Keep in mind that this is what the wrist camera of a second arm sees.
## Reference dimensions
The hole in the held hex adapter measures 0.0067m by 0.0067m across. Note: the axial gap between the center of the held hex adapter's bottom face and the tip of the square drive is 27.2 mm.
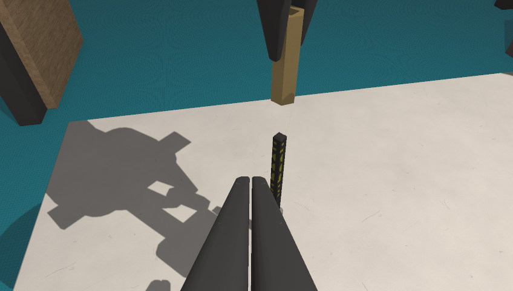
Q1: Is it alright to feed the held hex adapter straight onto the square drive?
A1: Yes. It's lined up and straight, so guide it straight on.

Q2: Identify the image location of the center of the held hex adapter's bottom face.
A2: (282, 98)

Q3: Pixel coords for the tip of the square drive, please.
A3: (280, 135)

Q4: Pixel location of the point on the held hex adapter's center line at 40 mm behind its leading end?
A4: (288, 27)

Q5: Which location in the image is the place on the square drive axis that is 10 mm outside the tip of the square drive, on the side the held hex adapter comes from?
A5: (281, 122)

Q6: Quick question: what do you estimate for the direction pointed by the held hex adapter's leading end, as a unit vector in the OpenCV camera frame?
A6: [0.00, 0.72, 0.69]

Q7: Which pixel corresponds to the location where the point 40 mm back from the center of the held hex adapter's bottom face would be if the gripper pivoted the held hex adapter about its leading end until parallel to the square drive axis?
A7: (288, 27)

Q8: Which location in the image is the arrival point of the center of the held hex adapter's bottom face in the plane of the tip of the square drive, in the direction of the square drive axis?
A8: (280, 135)
